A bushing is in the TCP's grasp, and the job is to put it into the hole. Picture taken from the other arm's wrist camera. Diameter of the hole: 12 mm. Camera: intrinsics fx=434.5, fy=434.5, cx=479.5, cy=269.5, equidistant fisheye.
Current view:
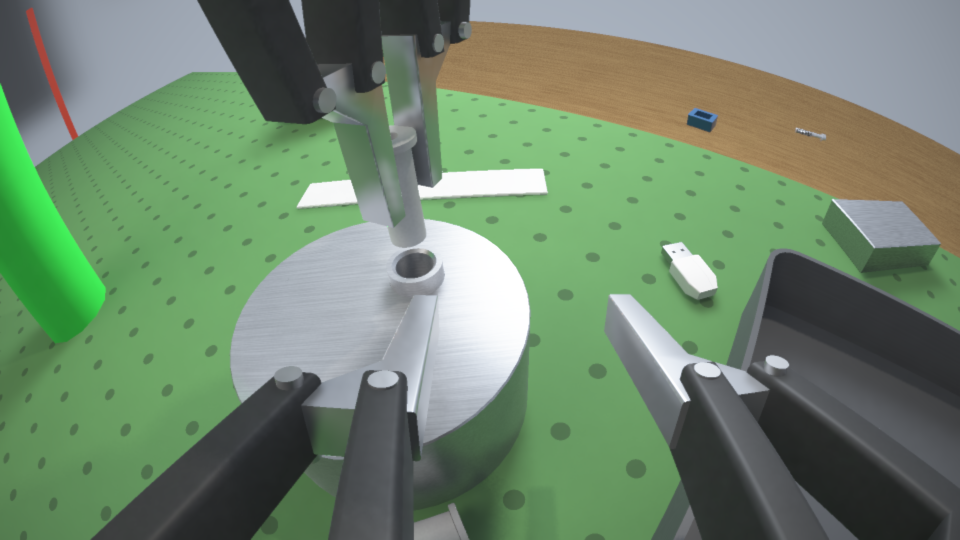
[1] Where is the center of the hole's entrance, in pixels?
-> [413, 262]
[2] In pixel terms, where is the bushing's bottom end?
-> [408, 236]
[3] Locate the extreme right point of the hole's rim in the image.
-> [432, 258]
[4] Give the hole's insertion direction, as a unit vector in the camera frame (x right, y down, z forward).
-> [0.07, 0.73, 0.68]
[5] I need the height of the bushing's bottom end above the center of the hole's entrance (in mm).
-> 10.6
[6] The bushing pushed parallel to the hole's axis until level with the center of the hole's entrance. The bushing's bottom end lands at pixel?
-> [414, 263]
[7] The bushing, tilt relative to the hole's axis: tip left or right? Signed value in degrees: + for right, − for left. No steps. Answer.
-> 0.4
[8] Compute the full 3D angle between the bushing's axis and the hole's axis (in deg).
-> 0.4
